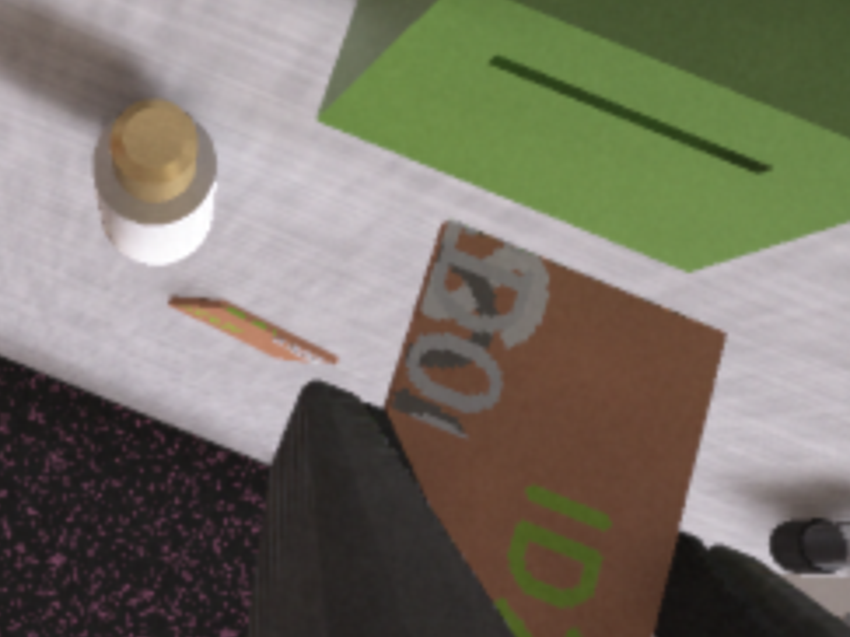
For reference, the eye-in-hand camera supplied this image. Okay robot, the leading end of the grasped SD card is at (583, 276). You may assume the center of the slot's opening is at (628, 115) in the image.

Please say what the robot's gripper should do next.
It's lined up and straight, so guide it straight in.
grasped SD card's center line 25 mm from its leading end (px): (495, 590)
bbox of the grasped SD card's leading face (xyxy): [441, 217, 727, 334]
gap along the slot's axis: 14.3 mm
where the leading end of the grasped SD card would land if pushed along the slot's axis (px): (628, 115)
